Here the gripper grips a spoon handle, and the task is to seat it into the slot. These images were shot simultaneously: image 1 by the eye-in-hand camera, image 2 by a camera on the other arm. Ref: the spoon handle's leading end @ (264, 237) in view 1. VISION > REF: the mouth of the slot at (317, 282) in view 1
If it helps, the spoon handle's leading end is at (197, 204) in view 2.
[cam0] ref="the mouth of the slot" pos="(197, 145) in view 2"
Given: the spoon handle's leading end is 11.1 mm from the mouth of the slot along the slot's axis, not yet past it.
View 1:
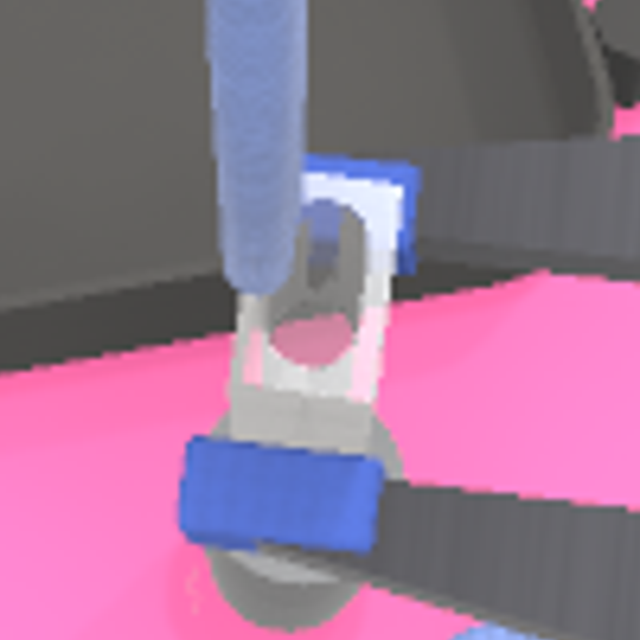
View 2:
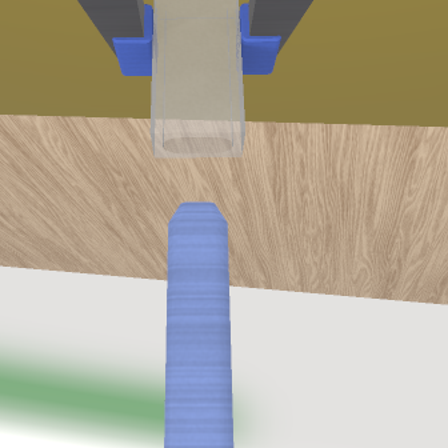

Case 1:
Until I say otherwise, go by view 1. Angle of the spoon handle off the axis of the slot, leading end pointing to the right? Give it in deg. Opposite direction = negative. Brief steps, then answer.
Leading end at (264, 237)
50 mm back along its center line: (259, 26)
If it were straight, that would be at (269, 32)
The difference has a component of 9.8 px to the left
At about 15.33 px/mm, that's 9.8 / 15.33 = 0.6 mm
Its tail end leans asin(0.6 / 50) = 1° that way, so its leading end points to the right
Final answer: 1
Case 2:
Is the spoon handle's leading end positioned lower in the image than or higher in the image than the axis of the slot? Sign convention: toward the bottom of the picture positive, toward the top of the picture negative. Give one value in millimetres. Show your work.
Leading end at (264, 237), slot at (317, 282)
Gap along the axis ≈ 11.1 mm
Pushed straight in, it lands at (263, 272)
Its miss has a component of 9.9 px toward the top of the picture
Scale that way ≈ 11.62 px/mm
Offset = 9.9 / 11.62 = 0.9 mm
Final answer: -0.9
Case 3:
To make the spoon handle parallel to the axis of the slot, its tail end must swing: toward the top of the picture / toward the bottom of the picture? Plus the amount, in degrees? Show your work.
Leading end at (264, 237)
50 mm back along its center line: (259, 26)
If it were straight, that would be at (269, 32)
The difference has a component of 5.6 px toward the top of the picture
At about 14.48 px/mm, that's 5.6 / 14.48 = 0.4 mm
Its tail end leans asin(0.4 / 50) = 0° that way
Final answer: 0 degrees
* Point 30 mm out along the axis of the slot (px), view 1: (326, 180)
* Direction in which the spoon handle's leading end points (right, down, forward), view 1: [0.03, 0.38, 0.92]
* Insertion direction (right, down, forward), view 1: [0.01, 0.37, 0.93]
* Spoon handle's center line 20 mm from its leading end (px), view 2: (198, 306)
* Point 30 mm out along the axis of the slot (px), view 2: (199, 294)
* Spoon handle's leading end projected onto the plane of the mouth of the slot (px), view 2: (197, 154)
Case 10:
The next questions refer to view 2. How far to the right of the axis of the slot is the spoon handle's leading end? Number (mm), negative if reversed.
-0.2
